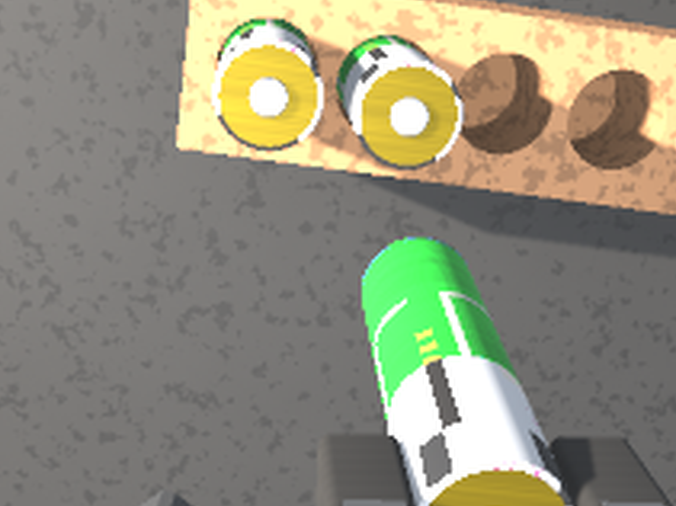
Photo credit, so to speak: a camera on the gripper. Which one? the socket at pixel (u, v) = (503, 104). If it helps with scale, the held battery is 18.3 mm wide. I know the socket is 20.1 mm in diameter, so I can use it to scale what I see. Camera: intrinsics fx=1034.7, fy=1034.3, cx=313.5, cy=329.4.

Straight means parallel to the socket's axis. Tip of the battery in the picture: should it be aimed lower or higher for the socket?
lower
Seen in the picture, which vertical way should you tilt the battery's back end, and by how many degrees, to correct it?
Up, 6°
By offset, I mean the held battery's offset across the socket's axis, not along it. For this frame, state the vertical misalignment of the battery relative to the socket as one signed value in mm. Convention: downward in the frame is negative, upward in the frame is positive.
-23.1 mm
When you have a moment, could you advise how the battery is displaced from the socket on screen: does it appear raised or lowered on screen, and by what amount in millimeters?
Lowered, 23.1 mm
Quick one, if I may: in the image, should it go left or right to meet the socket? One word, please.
right
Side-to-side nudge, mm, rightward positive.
22.6 mm
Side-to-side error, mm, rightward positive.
-22.6 mm
